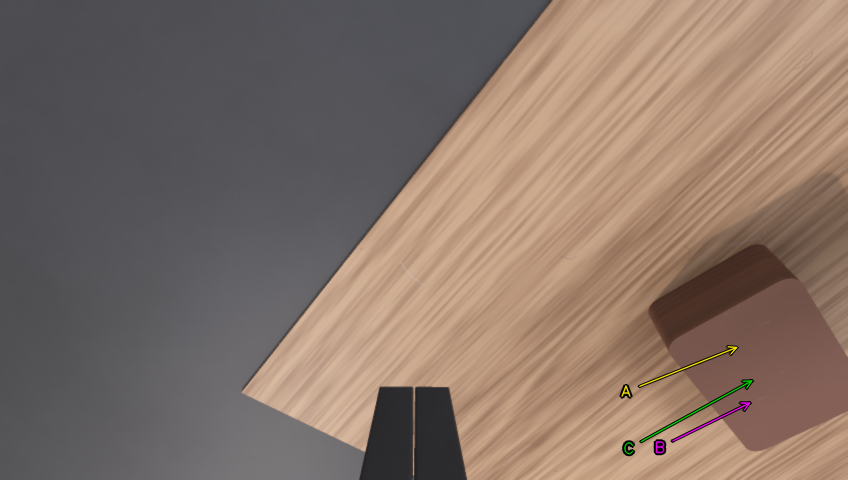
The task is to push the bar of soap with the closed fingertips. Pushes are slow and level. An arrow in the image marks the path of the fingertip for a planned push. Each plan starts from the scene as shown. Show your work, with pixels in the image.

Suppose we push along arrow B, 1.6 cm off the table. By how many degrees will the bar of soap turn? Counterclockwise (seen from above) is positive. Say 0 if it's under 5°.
Center of mass: [756, 353]
Path: [672, 441] to [749, 403]
Looking along the push, its line passes 2.6 cm right of the center of mass.
Pushing on the right turns it counterclockwise.
Answer: 19

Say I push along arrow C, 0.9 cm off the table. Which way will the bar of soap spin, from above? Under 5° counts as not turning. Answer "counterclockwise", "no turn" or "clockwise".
Center of mass: [756, 353]
Path: [640, 441] to [751, 380]
Looking along the push, its line passes 2.0 cm right of the center of mass.
Pushing on the right turns it counterclockwise.
Answer: counterclockwise
